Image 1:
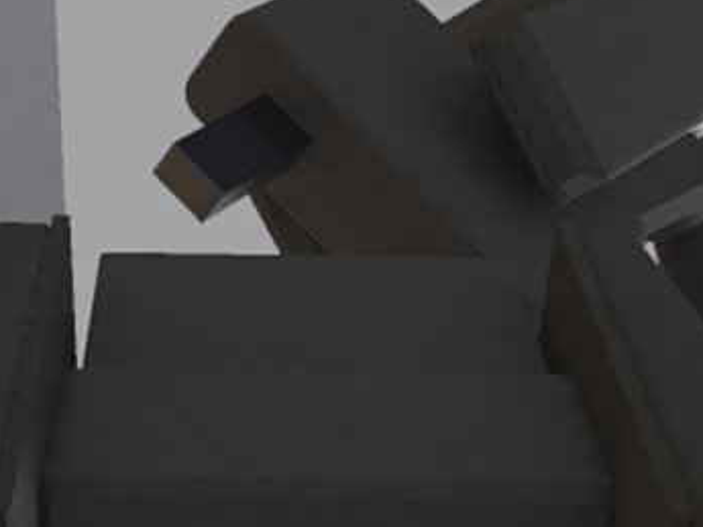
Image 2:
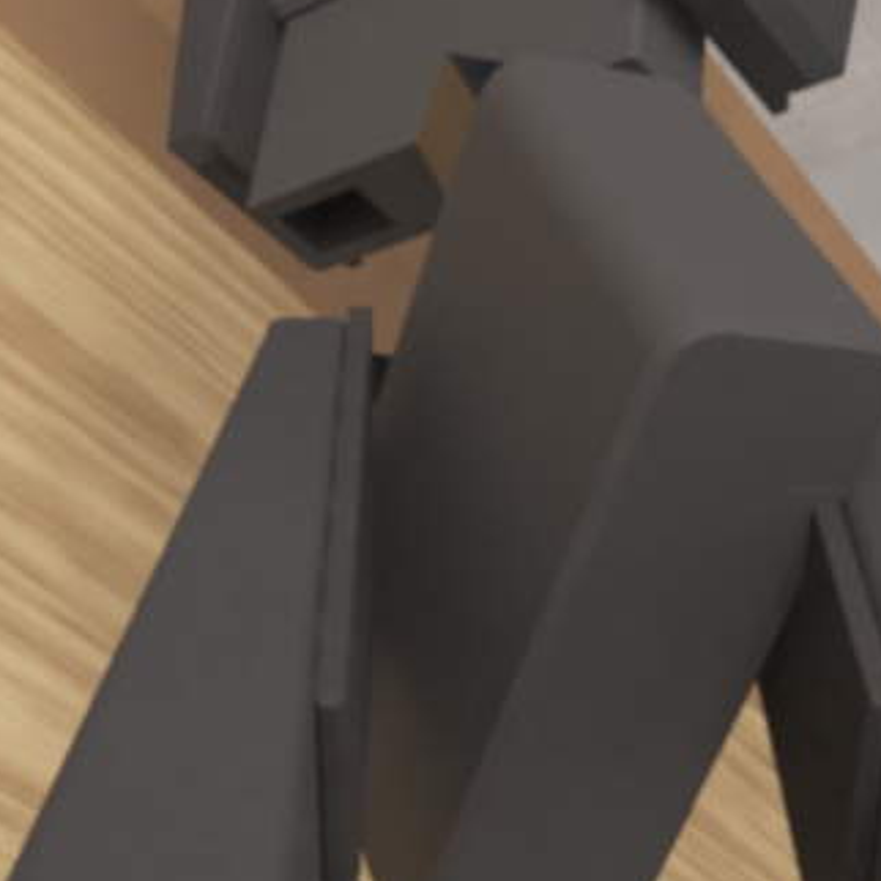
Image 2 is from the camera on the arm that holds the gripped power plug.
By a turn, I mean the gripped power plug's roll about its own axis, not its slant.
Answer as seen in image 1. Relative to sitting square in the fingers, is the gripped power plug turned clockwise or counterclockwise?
Counterclockwise
